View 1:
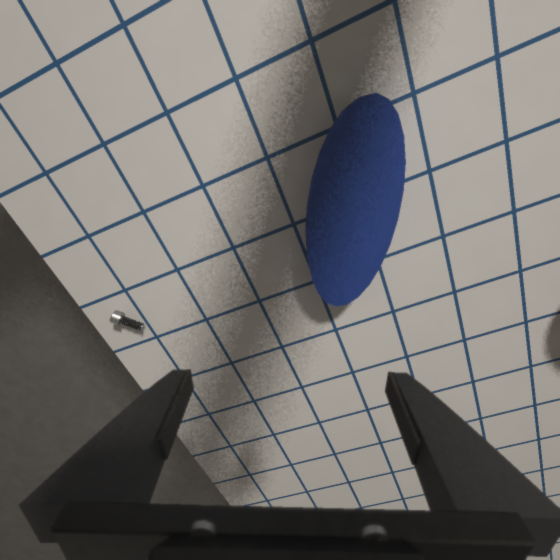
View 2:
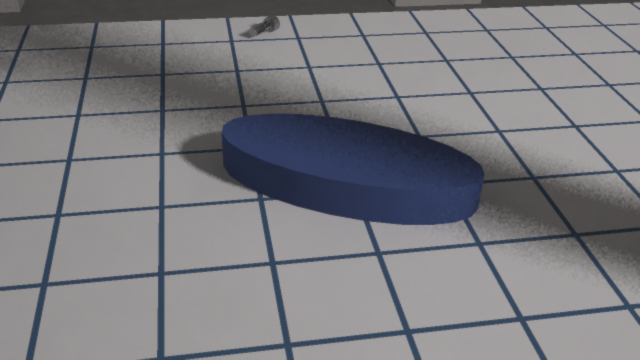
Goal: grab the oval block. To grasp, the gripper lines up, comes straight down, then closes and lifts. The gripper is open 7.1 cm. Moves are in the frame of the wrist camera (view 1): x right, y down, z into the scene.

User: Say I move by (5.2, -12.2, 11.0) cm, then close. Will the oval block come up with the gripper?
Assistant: Yes.

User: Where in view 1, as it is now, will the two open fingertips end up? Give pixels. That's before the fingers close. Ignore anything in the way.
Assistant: (307, 160) and (407, 159)

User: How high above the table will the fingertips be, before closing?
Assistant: 0.6 cm
